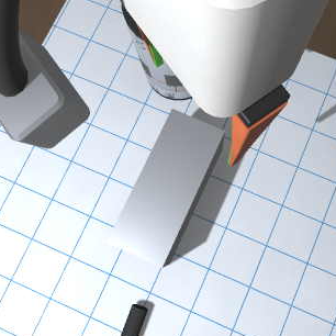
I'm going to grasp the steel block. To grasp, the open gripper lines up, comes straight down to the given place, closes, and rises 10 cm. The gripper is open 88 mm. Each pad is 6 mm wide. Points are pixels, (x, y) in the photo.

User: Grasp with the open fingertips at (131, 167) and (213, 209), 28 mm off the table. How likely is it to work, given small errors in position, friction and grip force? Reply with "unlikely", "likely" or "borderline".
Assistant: borderline
